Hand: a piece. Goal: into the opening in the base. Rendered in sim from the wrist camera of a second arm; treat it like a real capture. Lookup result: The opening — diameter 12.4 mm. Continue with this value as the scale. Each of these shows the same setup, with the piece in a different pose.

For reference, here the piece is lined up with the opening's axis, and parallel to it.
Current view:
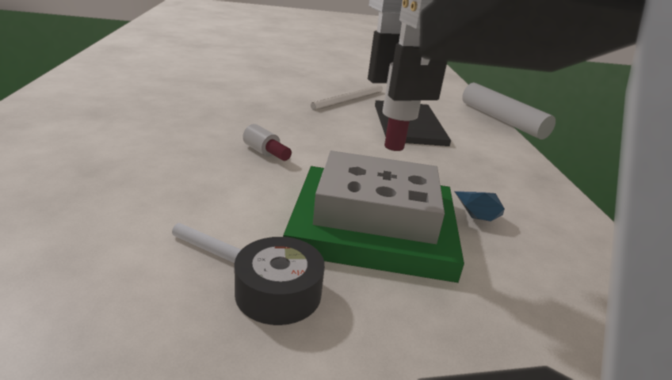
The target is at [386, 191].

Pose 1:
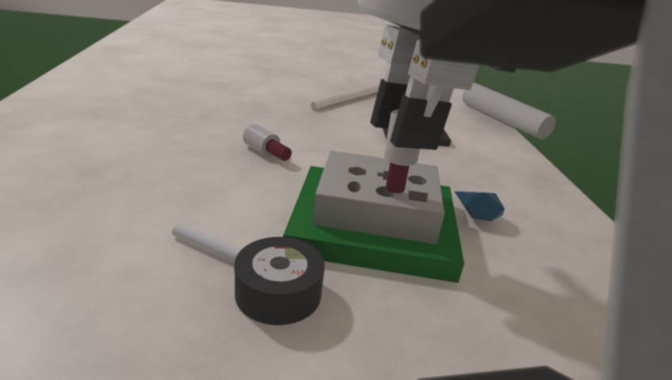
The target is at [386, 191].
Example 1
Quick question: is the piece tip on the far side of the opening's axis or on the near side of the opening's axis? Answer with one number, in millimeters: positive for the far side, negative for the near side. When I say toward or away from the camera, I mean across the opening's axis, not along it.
-0.6

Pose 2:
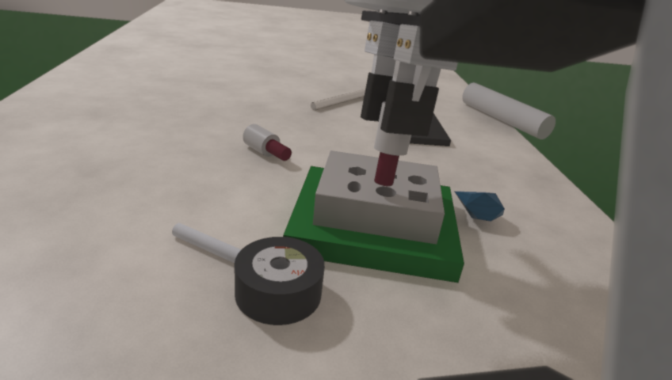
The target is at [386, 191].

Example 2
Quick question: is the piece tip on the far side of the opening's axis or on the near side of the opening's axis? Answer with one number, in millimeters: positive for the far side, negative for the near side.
-3.1

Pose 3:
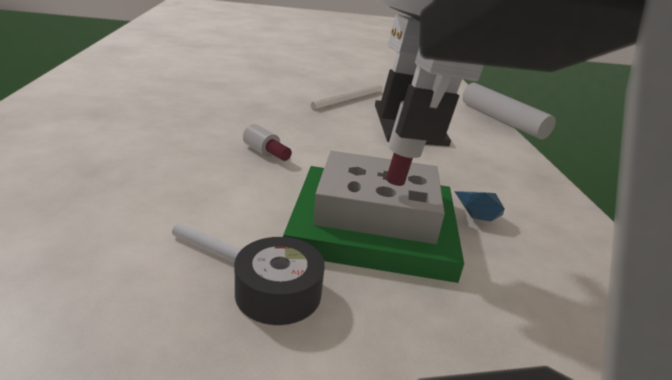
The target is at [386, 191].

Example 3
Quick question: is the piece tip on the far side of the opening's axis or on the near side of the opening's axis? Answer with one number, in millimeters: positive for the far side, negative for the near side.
-1.8

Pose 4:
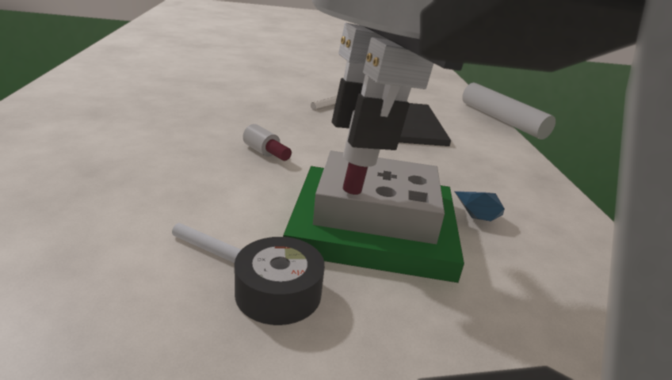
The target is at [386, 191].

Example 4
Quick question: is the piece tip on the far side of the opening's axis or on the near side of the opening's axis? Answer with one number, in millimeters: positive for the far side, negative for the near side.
-9.5

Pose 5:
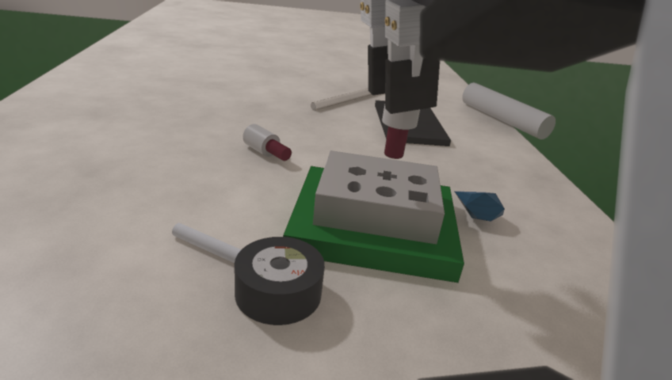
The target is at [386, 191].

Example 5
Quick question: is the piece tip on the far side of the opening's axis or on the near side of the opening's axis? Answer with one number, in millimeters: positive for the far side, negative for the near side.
2.6
